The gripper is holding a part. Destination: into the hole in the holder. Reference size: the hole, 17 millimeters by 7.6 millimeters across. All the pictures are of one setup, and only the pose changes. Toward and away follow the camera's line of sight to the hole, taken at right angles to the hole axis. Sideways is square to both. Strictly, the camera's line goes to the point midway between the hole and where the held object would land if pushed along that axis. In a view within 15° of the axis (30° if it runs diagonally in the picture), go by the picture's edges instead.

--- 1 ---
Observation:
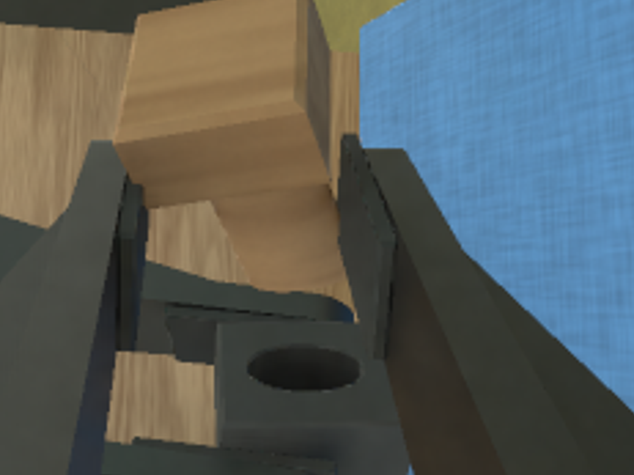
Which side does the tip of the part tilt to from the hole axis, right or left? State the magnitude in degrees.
19 degrees right

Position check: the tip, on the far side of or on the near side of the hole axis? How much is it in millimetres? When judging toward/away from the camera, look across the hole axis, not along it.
4 mm to the near side

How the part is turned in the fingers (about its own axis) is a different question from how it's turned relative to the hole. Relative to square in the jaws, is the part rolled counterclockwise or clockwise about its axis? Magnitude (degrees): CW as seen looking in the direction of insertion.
4 degrees clockwise

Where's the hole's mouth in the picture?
[305, 367]

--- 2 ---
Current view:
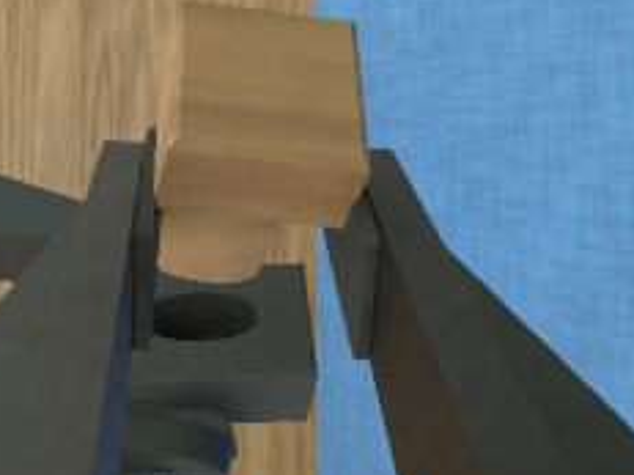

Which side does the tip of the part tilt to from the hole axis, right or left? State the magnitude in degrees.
8 degrees left

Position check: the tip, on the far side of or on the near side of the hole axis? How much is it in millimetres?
0 mm

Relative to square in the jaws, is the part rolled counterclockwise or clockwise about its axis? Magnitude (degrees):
0 degrees

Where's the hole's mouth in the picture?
[200, 315]

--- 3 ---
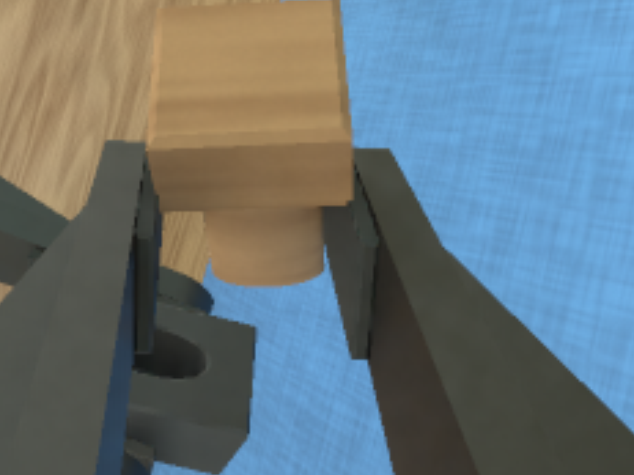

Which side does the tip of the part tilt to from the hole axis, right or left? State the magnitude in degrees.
20 degrees right

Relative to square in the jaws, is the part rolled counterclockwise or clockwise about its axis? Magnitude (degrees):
0 degrees

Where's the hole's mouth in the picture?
[153, 350]

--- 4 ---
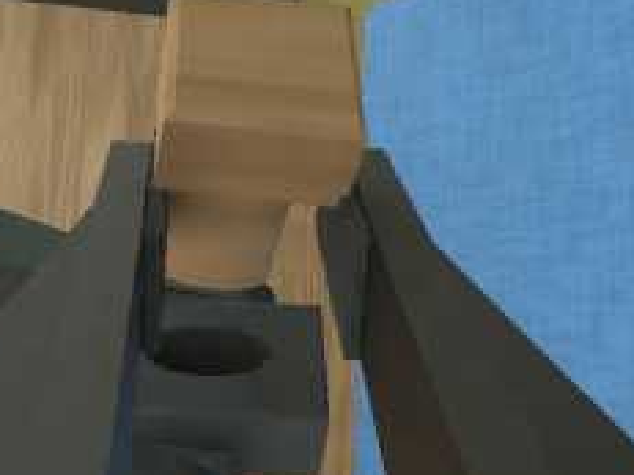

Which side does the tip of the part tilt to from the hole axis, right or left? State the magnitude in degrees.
6 degrees left

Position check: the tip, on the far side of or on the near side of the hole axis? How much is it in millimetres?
5 mm to the far side

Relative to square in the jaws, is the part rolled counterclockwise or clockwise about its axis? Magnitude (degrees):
0 degrees

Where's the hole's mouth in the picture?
[208, 349]

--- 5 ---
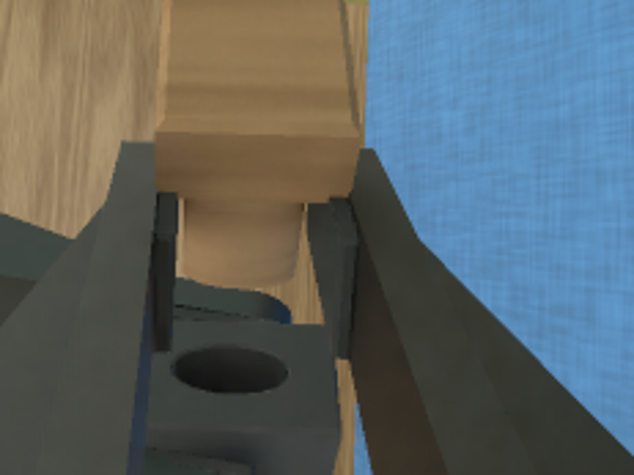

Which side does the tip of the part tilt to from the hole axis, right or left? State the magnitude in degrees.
0 degrees

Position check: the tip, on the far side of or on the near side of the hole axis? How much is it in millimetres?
0 mm

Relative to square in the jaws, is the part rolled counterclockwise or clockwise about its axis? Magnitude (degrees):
0 degrees

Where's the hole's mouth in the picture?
[230, 368]

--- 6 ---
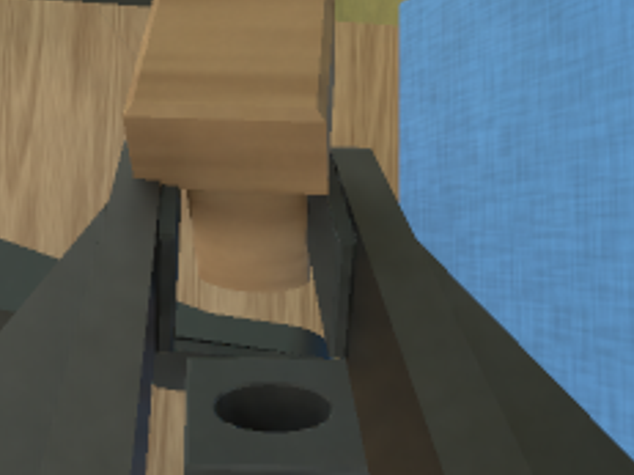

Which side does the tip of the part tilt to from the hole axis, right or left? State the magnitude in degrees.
4 degrees right

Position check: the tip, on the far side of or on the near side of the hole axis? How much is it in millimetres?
3 mm to the far side

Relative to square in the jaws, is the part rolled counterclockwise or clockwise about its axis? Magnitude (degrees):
7 degrees clockwise

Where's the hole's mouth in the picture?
[273, 406]

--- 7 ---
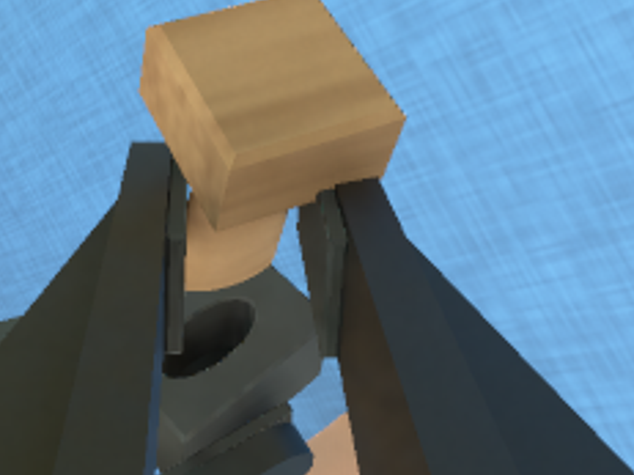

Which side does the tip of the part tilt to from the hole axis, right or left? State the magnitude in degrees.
4 degrees left

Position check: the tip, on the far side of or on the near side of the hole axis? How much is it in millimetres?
2 mm to the far side

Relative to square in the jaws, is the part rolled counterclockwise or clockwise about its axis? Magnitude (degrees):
26 degrees counterclockwise

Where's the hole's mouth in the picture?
[208, 336]

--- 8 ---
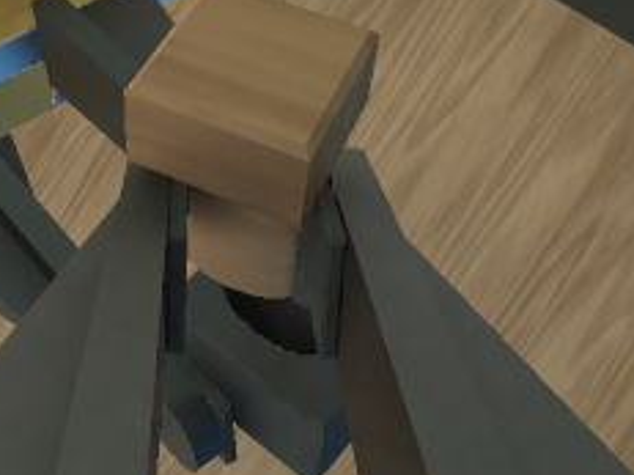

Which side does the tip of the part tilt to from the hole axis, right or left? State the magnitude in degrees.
0 degrees

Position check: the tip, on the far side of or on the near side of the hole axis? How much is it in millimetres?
2 mm to the near side

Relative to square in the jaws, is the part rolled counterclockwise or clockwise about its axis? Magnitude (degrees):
25 degrees clockwise

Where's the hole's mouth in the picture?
[274, 313]
